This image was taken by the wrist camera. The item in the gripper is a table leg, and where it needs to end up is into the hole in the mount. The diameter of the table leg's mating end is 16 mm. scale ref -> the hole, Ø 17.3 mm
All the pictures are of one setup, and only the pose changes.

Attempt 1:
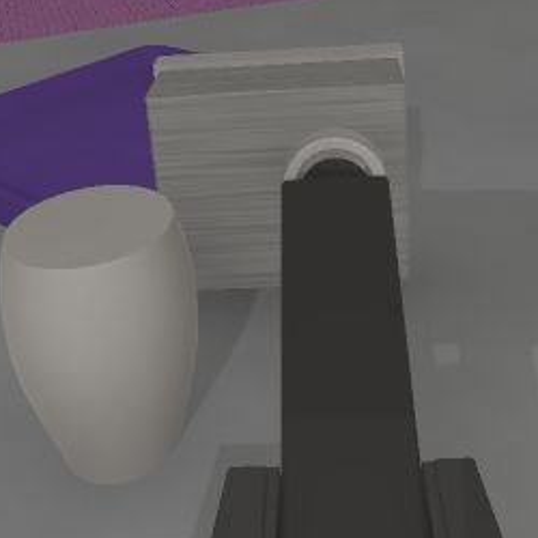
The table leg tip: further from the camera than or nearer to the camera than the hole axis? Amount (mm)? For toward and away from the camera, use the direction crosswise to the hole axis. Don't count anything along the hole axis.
0.0 mm

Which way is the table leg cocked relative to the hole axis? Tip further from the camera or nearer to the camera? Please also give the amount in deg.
0 deg

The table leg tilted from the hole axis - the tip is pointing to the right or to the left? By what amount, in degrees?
0 deg
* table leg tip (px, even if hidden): (335, 187)
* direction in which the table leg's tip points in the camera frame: [0.01, -0.30, 0.95]

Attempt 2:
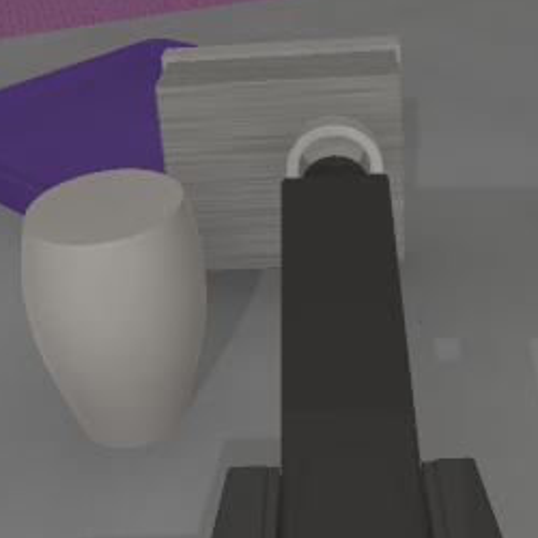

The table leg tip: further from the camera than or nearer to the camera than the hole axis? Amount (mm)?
2.1 mm nearer

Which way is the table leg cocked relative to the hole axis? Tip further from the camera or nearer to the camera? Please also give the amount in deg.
0 deg

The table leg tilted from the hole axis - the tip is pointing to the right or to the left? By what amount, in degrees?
0 deg
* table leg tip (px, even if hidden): (335, 185)
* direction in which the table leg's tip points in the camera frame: [0.01, -0.31, 0.95]

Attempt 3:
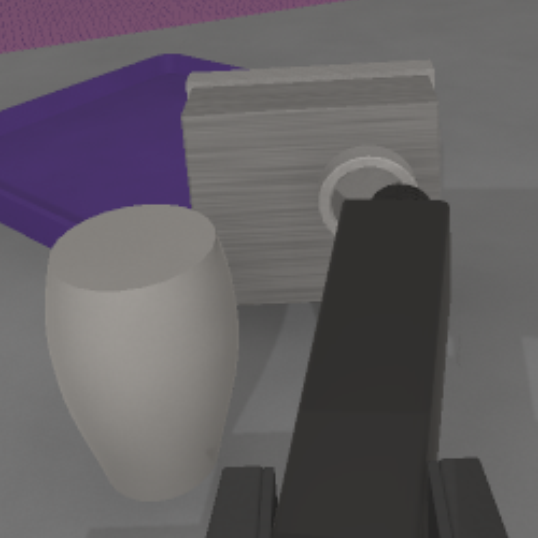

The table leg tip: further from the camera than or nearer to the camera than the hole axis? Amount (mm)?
2.4 mm further

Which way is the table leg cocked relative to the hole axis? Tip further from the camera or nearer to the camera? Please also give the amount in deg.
6 deg further

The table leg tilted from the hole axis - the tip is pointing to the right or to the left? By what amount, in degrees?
9 deg right
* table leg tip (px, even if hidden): (401, 214)
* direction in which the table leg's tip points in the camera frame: [0.18, -0.24, 0.96]
